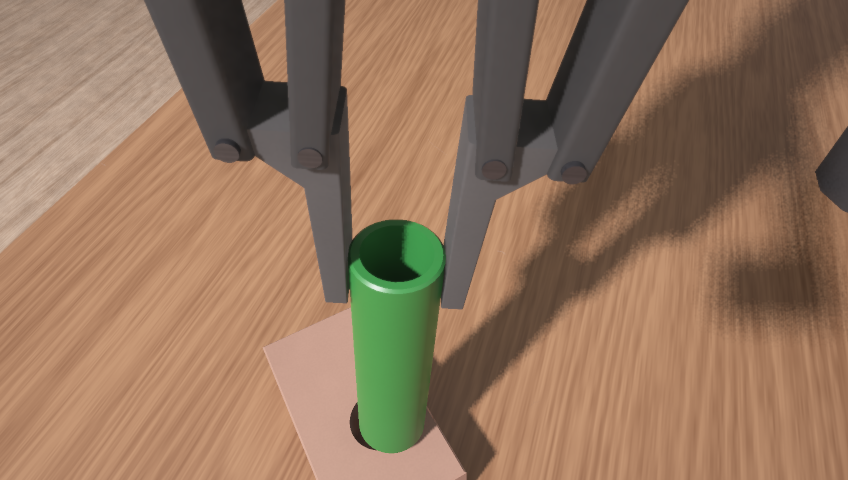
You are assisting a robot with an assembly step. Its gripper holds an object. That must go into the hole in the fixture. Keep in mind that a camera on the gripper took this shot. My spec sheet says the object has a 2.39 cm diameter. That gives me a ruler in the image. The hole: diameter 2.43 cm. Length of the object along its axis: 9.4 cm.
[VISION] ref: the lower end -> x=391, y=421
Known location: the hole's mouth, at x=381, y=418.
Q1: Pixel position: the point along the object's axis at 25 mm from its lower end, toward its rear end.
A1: x=392, y=388

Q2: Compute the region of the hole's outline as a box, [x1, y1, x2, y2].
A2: [349, 389, 413, 450]

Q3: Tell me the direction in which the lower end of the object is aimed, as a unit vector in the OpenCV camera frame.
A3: [-0.06, 0.67, 0.74]

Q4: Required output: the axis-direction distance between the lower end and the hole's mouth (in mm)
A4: 5.0 mm

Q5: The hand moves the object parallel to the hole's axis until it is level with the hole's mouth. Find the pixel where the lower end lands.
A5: x=393, y=426

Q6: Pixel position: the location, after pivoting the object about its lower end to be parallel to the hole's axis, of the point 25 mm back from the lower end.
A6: x=384, y=388

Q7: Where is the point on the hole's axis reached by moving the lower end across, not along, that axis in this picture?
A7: x=380, y=412

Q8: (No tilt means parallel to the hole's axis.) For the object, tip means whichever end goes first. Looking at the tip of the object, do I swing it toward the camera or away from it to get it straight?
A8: Toward

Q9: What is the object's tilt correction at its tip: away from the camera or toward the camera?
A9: The tip needs 1.8° toward the camera.

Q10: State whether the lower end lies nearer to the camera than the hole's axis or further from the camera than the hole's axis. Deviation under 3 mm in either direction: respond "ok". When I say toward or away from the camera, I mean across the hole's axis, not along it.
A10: Nearer

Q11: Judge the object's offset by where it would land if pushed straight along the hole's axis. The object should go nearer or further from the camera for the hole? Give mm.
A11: Further, 4.3 mm.

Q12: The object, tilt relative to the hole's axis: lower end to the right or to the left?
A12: Left
